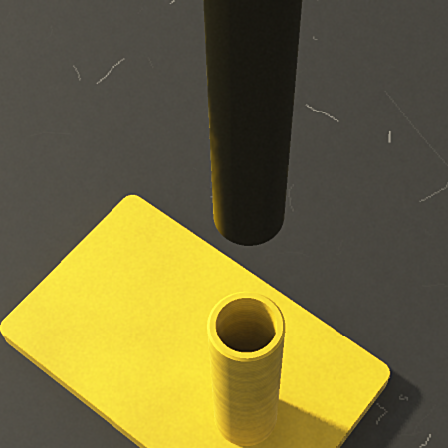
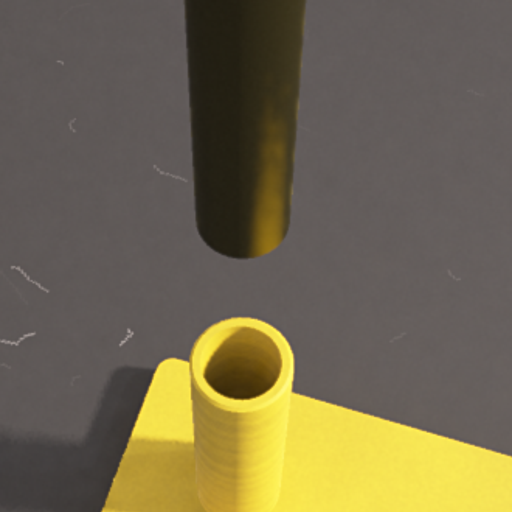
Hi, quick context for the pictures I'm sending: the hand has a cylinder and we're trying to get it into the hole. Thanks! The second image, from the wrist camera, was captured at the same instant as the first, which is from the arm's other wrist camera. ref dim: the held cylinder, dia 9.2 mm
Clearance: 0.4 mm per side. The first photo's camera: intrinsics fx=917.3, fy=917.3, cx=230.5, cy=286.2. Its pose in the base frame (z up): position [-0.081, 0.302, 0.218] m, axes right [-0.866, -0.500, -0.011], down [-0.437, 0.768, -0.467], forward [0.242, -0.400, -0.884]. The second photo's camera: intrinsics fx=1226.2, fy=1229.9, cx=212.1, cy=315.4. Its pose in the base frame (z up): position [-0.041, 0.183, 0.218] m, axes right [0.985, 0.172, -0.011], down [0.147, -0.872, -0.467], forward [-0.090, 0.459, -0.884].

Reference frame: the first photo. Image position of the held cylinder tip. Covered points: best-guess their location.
[248, 215]
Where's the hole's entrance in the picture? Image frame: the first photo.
[246, 324]
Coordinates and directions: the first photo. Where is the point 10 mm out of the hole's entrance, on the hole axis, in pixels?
[246, 296]
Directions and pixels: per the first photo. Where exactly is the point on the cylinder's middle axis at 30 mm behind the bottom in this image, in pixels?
[251, 56]
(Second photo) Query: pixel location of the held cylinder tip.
[242, 218]
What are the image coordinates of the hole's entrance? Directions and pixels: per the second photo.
[241, 362]
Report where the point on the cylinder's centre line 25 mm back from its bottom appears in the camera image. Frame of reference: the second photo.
[244, 46]
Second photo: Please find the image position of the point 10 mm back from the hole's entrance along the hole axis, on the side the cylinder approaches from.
[242, 324]
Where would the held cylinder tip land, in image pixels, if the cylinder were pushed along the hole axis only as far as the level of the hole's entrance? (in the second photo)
[239, 364]
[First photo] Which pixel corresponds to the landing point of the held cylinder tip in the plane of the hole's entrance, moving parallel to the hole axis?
[247, 324]
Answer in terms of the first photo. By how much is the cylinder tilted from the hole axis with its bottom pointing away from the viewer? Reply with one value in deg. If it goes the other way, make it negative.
0
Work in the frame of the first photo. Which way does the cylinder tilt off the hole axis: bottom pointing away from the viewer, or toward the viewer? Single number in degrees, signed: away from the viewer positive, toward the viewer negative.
0
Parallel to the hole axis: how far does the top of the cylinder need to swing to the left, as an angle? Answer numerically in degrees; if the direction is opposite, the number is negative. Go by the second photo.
0
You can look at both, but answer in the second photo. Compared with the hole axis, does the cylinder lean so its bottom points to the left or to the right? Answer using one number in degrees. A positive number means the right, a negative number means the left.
0
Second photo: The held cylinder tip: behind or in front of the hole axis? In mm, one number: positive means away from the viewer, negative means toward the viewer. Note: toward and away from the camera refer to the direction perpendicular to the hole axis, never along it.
0
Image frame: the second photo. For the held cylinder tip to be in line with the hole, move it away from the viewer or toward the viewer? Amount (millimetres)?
0 mm
